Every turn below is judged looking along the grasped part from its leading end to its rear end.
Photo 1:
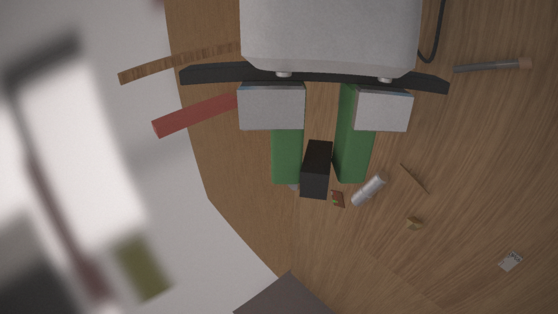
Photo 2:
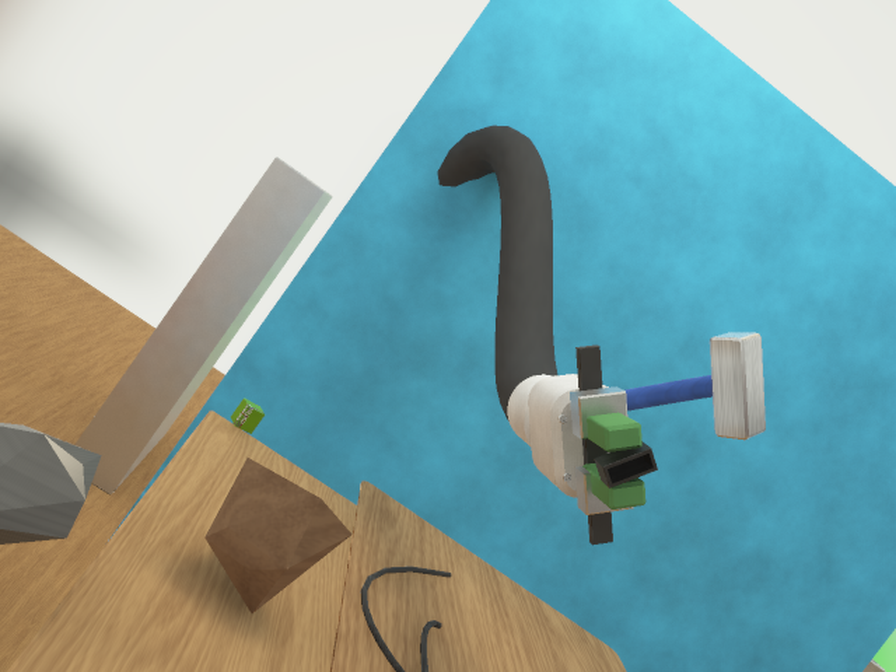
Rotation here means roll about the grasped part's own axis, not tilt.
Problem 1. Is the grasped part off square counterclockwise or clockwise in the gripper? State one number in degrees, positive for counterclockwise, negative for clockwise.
14
